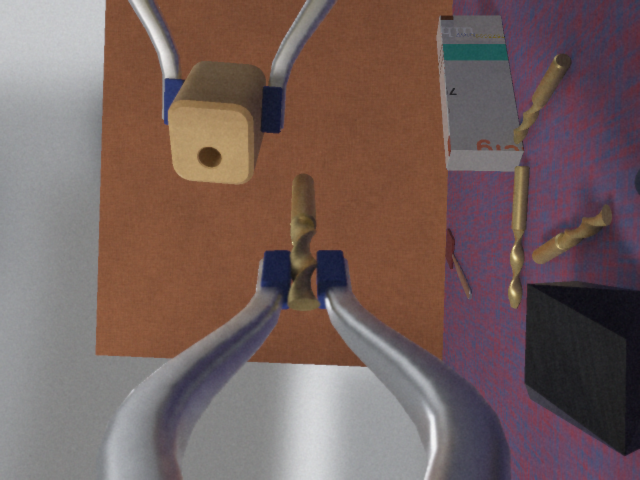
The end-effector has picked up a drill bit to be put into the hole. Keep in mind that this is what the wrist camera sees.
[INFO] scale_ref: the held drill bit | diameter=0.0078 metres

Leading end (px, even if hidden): (303,183)
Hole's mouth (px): (209,157)
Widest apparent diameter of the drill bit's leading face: 18 px
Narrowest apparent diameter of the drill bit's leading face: 16 px
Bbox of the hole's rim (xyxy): [198, 147, 221, 168]
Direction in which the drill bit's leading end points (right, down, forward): [-0.02, -0.46, 0.89]
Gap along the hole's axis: 5.2 mm
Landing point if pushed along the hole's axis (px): (304,175)
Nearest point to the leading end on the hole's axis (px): (207,165)
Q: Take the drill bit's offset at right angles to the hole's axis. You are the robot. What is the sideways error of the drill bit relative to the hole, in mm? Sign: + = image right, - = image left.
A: +34.1 mm
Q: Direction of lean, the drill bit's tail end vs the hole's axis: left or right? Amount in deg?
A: Right, 1°
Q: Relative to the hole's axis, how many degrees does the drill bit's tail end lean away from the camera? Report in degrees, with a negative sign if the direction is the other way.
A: -11
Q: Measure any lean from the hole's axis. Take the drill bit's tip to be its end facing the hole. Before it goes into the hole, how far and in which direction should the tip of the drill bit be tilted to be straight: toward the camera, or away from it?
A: 11° toward the camera
